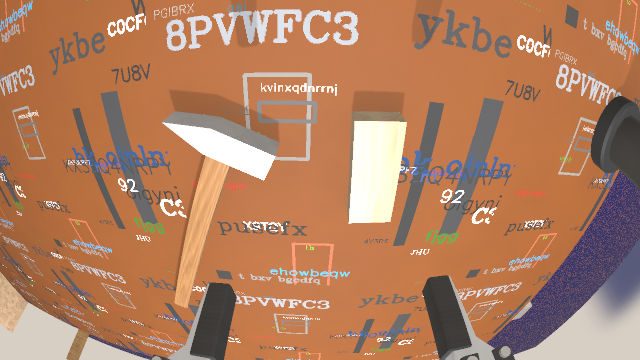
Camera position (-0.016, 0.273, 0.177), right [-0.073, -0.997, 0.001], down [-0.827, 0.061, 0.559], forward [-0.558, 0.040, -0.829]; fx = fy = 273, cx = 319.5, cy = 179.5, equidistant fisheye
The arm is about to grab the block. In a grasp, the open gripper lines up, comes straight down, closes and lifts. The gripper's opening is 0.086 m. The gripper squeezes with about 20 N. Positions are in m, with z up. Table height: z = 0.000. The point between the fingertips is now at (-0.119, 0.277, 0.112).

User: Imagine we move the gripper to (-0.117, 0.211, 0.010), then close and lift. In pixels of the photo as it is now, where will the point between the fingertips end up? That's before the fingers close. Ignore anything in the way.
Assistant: (413, 161)

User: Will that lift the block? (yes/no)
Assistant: no
